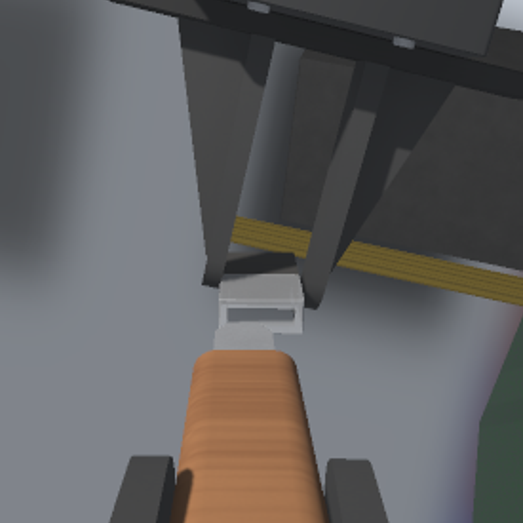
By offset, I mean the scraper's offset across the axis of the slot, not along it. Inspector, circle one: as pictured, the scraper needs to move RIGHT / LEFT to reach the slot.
Right
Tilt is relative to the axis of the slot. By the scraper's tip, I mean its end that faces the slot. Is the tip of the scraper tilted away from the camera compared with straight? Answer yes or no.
yes
